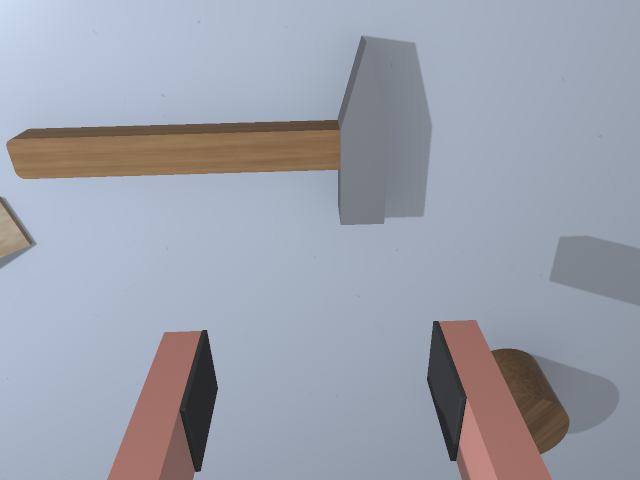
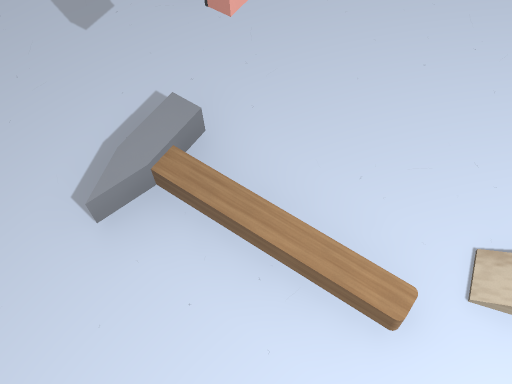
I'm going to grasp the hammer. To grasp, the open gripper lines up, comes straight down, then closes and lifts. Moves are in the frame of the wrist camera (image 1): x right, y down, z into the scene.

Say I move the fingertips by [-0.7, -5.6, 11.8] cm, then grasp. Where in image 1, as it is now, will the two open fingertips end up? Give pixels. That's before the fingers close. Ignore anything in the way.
[248, 199] and [365, 194]

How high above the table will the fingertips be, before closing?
1.0 cm

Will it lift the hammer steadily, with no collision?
No.
